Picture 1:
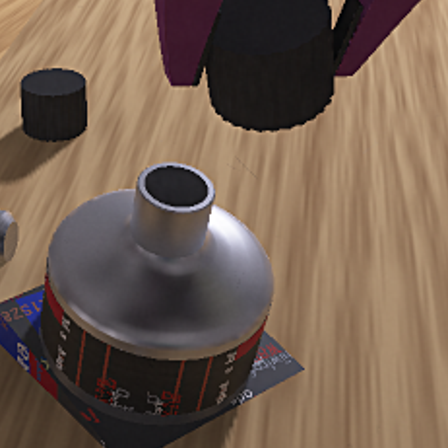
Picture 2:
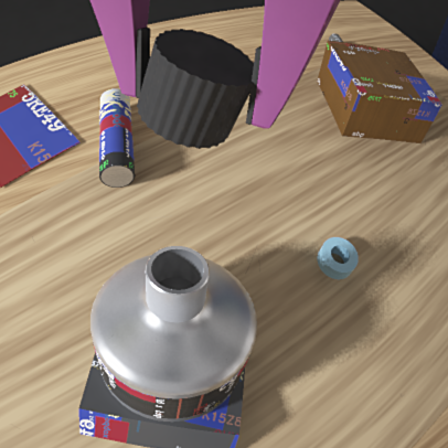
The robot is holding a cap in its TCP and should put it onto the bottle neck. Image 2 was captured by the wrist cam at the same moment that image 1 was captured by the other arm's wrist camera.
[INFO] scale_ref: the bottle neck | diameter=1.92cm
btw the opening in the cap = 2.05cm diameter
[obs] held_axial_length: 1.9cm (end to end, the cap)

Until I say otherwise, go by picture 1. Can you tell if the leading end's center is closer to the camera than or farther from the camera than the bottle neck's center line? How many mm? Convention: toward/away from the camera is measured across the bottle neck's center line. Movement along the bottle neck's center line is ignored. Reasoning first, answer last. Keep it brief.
Picture 1: leading end at (271, 90), bottle neck at (176, 186)
Picture 2: leading end at (184, 115), bottle neck at (177, 268)
Let g be the gap along the axis, d the offset away from picture 1's camera, and s the offset to the right in picture 1
s ≈ 15.9 mm
In picture 1 it looks 23.4 mm out along the axis: 0.78 g + 0.62 d - 0.02 s = 23.4
In picture 2 it looks 40.4 mm out along the axis: 0.64 g - 0.46 d + 0.62 s = 40.4
Solving: g = 39.5 mm, d = -11.4 mm
=> closer, 11.4 mm
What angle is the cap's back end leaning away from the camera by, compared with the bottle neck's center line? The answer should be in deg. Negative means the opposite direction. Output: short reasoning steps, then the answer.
Leading end at (271, 90)
10 mm back along its center line: (267, 52)
If it were straight, that would be at (281, 50)
The difference has a component of 3.4 px closer to the camera
At about 2.52 px/mm, that's 3.4 / 2.52 = 1.3 mm
Its back end leans asin(1.3 / 10) = 7° that way, so its leading end points farther from the camera
=> -7
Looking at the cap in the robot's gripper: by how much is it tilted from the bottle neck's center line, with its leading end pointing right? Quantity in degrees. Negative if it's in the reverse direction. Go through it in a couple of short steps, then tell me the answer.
Leading end at (271, 90)
10 mm back along its center line: (267, 52)
If it were straight, that would be at (281, 50)
The difference has a component of 13.0 px left
At about 5.01 px/mm, that's 13.0 / 5.01 = 2.6 mm
Its back end leans asin(2.6 / 10) = 15° that way, so its leading end points right
=> +15
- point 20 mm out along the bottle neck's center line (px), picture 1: (189, 119)
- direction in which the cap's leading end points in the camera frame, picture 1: [0.21, 0.74, 0.64]
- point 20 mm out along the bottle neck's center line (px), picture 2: (180, 219)
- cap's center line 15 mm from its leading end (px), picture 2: (202, 69)
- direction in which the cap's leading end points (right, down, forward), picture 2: [-0.20, 0.50, 0.84]
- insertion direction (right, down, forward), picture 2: [0.05, 0.64, 0.76]
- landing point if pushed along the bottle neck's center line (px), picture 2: (179, 222)
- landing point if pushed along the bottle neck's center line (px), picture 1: (235, 231)
